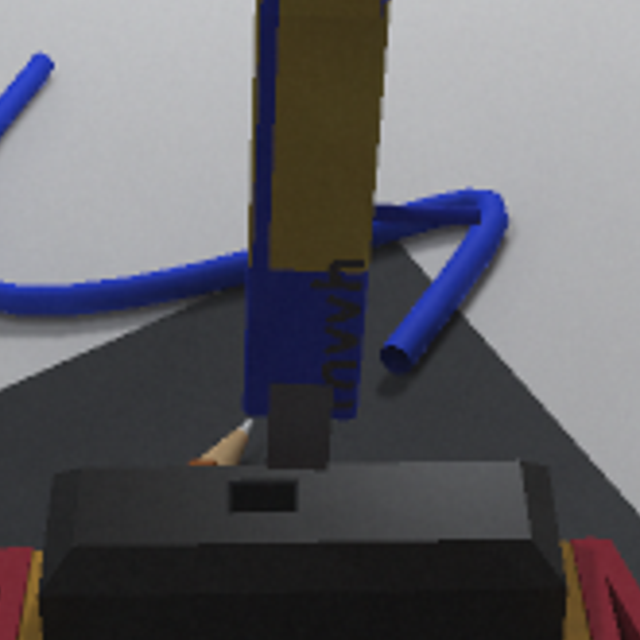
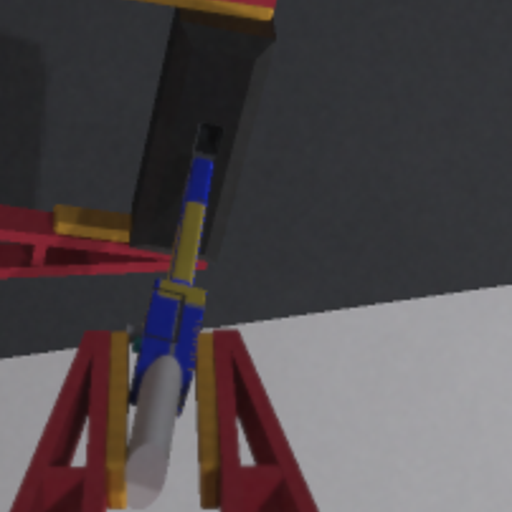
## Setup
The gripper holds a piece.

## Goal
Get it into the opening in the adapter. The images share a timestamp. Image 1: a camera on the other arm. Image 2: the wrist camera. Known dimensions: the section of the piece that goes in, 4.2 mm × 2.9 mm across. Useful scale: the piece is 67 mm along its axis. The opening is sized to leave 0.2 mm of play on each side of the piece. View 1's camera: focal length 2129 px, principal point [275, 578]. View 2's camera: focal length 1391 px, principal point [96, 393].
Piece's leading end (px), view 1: [297, 455]
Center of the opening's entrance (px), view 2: [208, 140]
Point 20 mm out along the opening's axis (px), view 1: [254, 248]
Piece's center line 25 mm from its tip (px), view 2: [183, 260]
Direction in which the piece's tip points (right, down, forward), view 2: [0.14, -0.60, 0.79]
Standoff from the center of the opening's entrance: 4.0 mm
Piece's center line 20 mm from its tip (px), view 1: [310, 214]
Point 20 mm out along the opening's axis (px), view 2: [211, 205]
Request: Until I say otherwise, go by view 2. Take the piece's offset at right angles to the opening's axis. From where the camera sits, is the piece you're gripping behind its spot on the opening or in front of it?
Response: Behind
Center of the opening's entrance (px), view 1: [262, 495]
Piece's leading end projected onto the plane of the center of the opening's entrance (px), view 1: [298, 501]
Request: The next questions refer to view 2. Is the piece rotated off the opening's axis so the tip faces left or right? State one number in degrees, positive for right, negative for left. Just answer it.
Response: 5.5
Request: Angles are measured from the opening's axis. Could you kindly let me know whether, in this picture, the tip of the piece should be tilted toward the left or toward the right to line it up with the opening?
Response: The tip should be tilted toward the left.
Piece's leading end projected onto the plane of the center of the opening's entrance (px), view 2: [200, 154]
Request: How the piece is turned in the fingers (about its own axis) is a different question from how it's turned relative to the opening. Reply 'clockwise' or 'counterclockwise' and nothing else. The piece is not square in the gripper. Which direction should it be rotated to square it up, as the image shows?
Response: counterclockwise
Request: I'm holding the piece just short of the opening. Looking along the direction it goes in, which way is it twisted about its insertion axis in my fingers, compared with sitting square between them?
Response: Clockwise
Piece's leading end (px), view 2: [200, 167]
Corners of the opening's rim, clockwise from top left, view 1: [230, 482], [294, 481], [294, 509], [229, 510]
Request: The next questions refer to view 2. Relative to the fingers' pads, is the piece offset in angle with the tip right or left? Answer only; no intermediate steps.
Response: Right
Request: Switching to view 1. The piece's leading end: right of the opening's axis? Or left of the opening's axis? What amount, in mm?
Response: Right, 2.5 mm
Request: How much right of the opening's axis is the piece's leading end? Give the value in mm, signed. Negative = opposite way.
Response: 2.5
